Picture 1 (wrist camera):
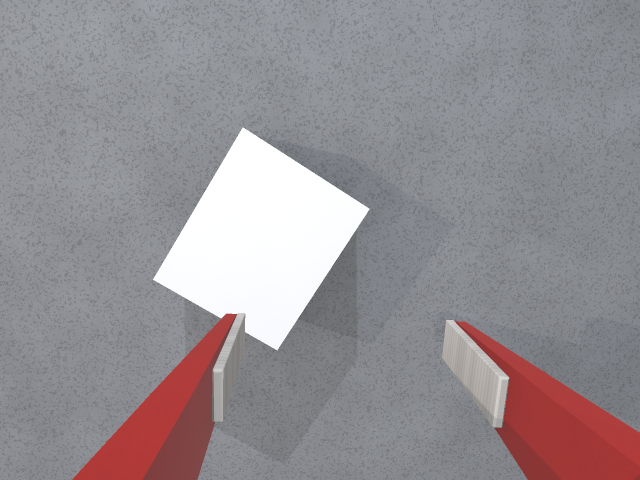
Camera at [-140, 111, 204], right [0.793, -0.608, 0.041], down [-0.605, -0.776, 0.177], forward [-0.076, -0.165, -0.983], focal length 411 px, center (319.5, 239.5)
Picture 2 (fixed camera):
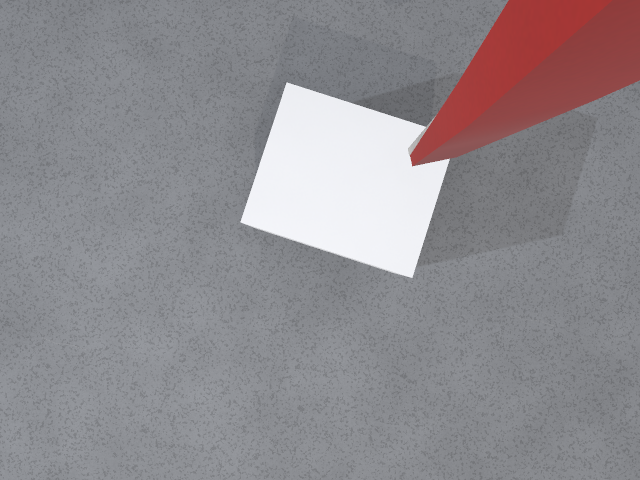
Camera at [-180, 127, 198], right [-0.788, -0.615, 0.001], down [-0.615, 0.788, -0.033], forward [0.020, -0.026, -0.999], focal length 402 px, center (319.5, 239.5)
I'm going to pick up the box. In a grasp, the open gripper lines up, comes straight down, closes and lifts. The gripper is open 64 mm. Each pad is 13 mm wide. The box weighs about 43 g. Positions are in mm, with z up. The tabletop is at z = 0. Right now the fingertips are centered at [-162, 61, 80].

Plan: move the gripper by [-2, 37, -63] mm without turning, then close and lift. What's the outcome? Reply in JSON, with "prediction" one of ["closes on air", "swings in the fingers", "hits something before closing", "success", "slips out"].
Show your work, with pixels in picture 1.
Open fingertips: [209, 219] and [350, 225]
Their height above the table: 17 mm
Way in: a finger hits the box at [190, 242].
Answer: {"prediction": "hits something before closing"}
